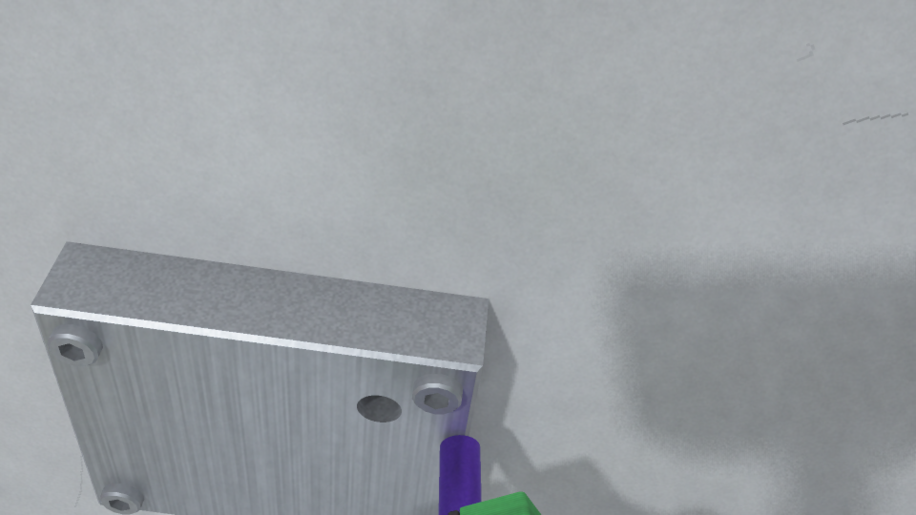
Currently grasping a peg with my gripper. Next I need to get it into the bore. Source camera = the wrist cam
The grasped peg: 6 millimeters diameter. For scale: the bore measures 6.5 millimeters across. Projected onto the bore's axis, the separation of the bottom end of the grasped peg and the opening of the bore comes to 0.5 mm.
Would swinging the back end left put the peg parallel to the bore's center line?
yes
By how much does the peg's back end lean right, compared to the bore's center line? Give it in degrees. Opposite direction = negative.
4.6
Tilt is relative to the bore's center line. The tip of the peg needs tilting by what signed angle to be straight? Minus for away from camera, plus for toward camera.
+3.6°
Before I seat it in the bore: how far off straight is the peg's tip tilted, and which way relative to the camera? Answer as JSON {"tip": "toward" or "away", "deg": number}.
{"tip": "away", "deg": 3.6}
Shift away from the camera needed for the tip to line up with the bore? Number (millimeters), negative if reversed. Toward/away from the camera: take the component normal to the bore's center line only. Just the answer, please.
-6.2
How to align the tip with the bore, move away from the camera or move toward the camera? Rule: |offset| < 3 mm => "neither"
toward
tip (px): (459, 447)
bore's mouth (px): (379, 409)
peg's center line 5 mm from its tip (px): (460, 476)
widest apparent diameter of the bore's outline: 45 px
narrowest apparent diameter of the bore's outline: 26 px
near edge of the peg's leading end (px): (462, 435)
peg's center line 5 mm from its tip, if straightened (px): (457, 477)
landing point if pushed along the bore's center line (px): (460, 445)
